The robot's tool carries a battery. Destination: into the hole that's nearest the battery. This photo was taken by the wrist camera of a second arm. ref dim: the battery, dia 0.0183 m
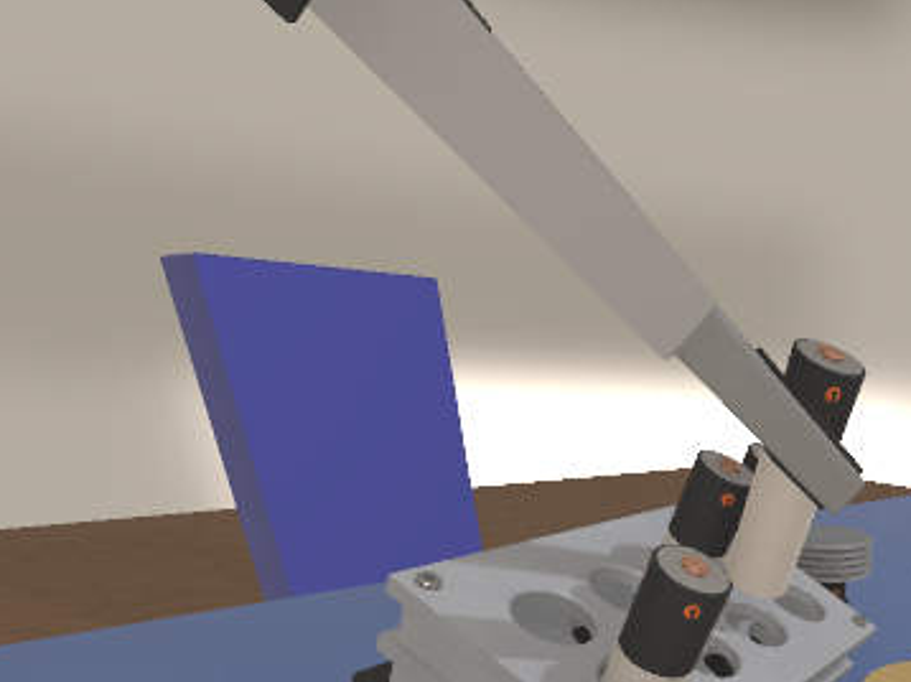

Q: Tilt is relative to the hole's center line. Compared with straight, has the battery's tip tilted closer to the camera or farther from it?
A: Farther from the camera.
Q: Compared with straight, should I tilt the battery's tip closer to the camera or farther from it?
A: Closer to the camera.
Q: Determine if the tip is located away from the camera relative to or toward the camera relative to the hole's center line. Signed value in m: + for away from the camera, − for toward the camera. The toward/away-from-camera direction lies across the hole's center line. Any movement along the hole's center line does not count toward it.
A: 0.0003
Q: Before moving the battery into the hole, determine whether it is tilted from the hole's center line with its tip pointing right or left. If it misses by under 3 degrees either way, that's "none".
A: right
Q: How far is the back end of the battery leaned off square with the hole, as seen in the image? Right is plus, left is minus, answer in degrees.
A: -7°
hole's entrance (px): (756, 622)
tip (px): (756, 580)
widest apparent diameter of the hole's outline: 69 px
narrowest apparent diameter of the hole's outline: 33 px
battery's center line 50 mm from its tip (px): (810, 416)
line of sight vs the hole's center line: 61 degrees
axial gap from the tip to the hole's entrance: 0.0122 m
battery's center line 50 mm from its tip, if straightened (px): (835, 422)
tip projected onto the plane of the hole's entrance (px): (739, 612)
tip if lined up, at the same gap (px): (773, 590)
